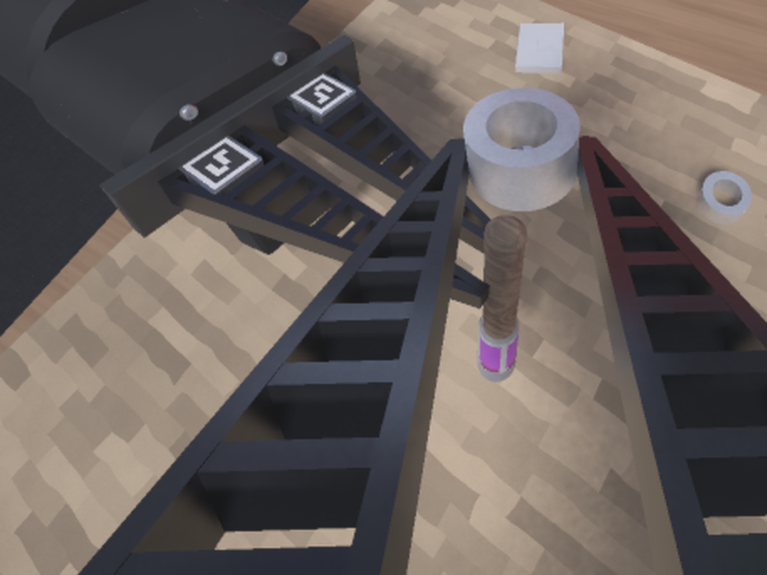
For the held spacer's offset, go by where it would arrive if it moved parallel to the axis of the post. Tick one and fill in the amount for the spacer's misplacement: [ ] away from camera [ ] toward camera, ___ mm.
Away from camera, 1 mm

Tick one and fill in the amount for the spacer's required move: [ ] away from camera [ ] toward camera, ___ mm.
Toward camera, 1 mm

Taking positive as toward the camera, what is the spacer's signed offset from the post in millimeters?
-1 mm

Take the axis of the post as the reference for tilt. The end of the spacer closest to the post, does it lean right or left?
It leans right.

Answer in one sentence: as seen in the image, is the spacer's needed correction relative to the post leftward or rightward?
Its needed correction is leftward.

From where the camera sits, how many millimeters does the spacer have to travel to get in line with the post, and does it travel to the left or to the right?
3 mm, to the left

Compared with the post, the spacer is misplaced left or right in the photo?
Right
